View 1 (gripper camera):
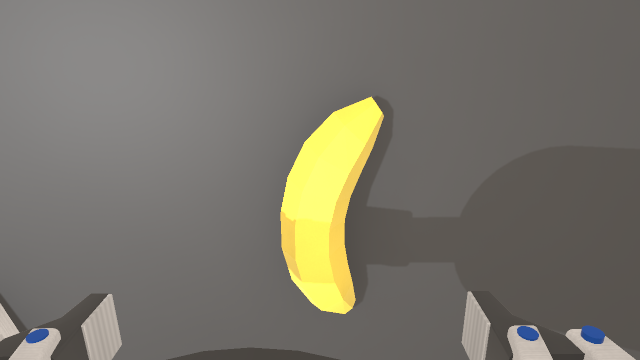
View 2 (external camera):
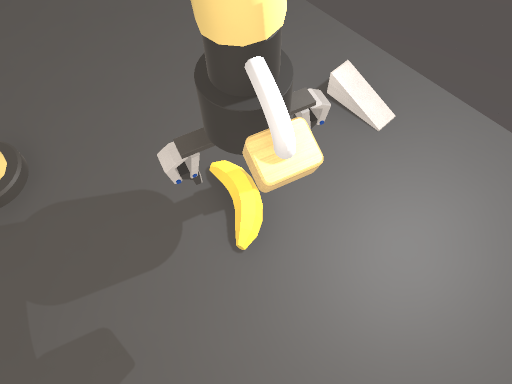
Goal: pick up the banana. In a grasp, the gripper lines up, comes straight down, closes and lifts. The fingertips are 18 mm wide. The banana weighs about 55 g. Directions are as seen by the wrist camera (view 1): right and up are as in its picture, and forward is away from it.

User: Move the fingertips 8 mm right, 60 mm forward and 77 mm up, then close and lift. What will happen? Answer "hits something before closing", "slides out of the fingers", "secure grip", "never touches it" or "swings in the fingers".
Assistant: slides out of the fingers

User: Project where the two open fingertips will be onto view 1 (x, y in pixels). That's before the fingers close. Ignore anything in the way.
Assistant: [203, 98] and [432, 96]
